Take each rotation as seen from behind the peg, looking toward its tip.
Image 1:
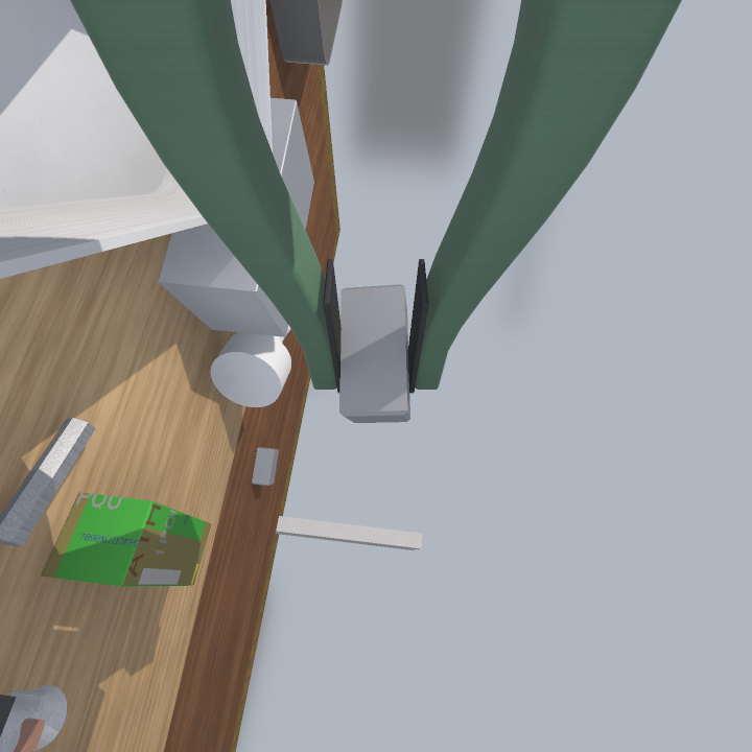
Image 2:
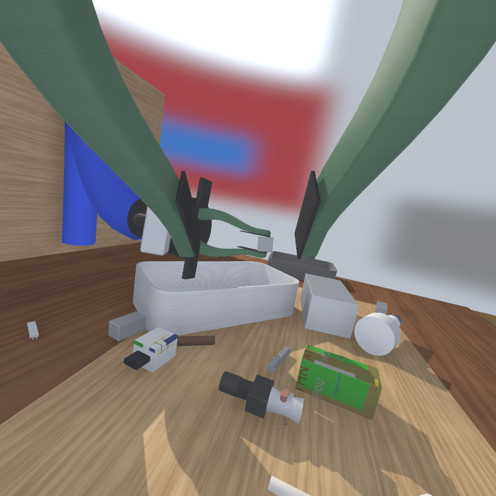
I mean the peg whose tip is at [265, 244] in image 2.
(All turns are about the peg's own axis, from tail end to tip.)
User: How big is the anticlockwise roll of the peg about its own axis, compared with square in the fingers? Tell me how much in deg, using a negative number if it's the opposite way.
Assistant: -7
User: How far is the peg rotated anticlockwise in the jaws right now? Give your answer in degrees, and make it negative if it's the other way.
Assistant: -7
